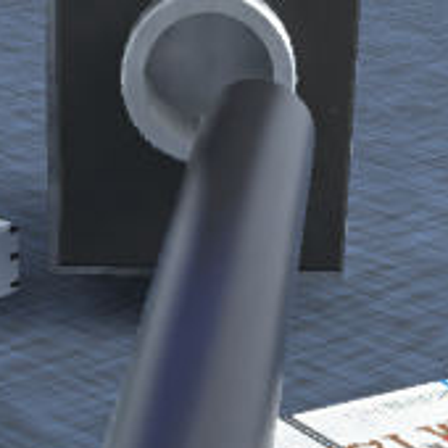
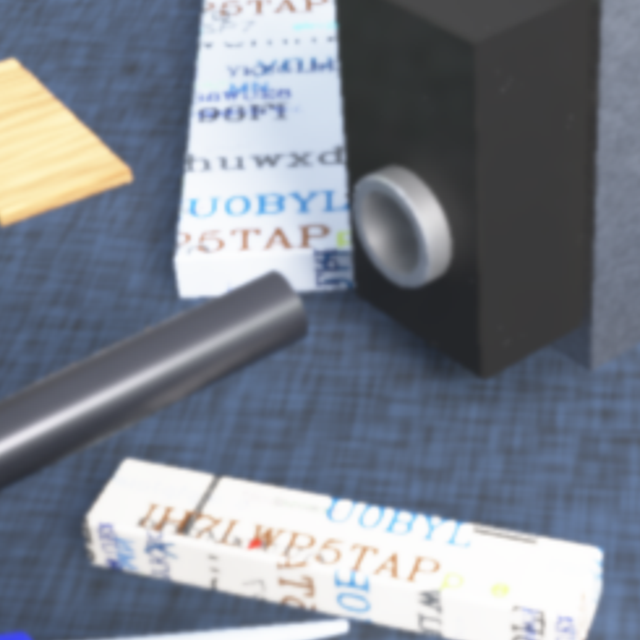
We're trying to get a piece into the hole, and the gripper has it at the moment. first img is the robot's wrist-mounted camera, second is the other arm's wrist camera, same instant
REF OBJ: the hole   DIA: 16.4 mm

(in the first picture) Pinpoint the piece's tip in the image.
[256, 137]

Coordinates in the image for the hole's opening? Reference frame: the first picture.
[208, 80]

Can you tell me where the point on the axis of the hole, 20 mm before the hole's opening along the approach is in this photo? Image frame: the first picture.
[212, 121]

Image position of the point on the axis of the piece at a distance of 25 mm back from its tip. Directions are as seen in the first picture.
[238, 220]

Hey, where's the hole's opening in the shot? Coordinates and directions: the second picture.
[389, 233]

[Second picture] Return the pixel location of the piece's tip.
[287, 304]

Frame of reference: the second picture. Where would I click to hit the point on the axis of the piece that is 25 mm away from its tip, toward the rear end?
[160, 366]

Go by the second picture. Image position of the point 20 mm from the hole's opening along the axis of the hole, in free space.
[302, 277]

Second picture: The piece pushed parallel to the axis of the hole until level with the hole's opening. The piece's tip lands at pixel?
[406, 243]

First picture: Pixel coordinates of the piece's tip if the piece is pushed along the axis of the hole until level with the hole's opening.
[246, 80]

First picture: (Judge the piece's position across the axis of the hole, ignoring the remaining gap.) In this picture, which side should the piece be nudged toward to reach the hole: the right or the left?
It should be nudged toward the left.

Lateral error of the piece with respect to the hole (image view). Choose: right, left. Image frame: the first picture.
Right

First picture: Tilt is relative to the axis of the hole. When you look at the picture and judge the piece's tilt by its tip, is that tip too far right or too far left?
The tip is too far right.

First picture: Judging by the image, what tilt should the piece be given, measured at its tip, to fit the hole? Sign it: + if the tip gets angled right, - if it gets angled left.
-7°

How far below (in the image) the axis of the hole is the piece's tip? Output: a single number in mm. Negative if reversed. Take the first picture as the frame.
0

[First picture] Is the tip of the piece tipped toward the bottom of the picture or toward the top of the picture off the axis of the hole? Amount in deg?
4° up

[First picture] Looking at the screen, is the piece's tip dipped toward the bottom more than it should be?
No
